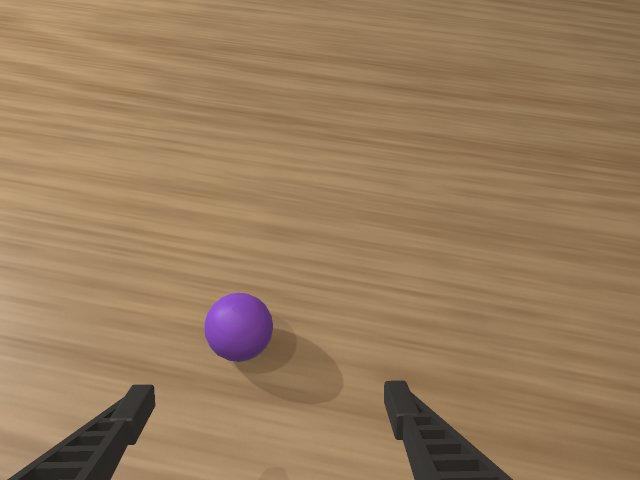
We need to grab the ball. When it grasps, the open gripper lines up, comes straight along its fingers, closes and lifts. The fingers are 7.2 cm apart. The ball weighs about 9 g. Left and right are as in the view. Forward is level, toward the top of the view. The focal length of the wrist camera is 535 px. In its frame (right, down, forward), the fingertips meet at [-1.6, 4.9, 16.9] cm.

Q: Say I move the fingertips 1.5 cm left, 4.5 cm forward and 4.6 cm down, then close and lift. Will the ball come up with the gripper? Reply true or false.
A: false

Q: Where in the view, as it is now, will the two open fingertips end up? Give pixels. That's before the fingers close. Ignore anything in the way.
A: [162, 336] and [329, 334]
